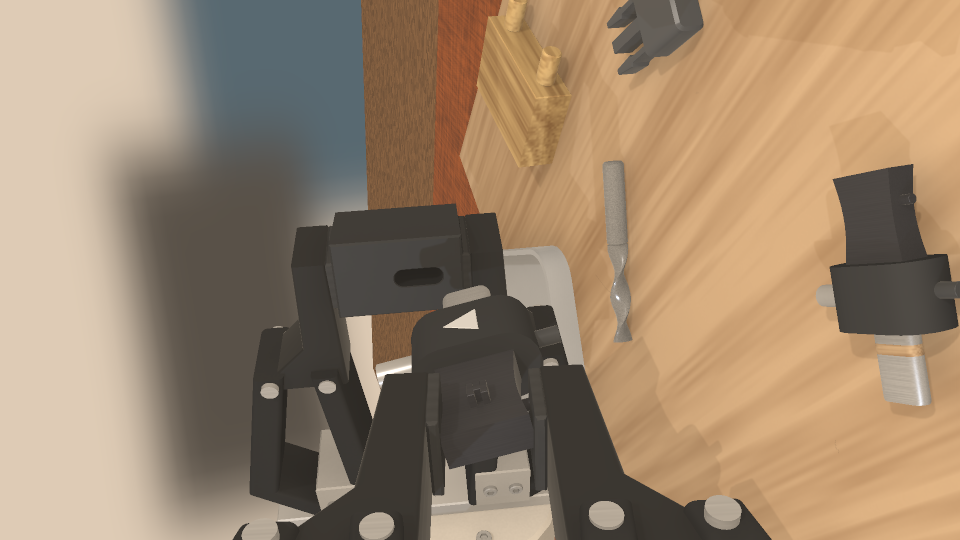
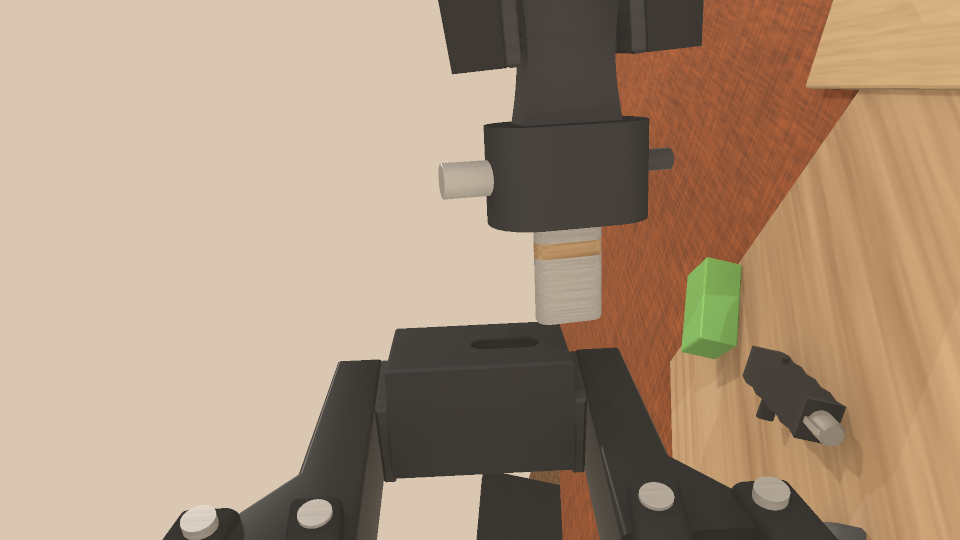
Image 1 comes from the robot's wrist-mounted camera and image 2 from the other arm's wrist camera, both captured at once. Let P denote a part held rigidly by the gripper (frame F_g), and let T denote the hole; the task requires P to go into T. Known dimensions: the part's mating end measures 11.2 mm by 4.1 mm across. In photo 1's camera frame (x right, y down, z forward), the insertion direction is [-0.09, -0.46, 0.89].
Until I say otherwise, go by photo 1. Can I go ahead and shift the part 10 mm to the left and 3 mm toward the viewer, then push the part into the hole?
No. Roll the part 11.3 deg clockwise, as seen from its rear end. Then make that move, and slide it straight in.
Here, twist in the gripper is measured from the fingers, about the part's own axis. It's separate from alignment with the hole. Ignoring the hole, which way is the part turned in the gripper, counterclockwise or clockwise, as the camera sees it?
It's turned counterclockwise in the gripper.
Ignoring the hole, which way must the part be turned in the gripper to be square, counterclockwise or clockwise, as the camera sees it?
It must be turned clockwise in the gripper.
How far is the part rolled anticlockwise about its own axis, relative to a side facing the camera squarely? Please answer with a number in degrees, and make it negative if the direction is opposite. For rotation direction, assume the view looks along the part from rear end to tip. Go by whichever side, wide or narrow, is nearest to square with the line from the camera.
6.7
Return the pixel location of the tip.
(466, 296)
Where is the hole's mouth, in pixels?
(418, 277)
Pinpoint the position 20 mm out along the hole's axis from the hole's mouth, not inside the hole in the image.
(420, 321)
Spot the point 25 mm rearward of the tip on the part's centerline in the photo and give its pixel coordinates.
(475, 355)
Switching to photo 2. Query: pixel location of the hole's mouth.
(505, 342)
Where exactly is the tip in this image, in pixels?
(568, 318)
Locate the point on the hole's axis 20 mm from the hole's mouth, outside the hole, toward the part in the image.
(500, 228)
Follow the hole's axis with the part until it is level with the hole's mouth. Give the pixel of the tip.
(569, 347)
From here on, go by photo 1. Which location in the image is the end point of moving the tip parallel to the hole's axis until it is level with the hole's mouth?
(464, 286)
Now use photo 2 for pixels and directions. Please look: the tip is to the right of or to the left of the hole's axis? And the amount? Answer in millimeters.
11 mm right
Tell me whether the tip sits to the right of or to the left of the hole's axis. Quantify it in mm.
11 mm right
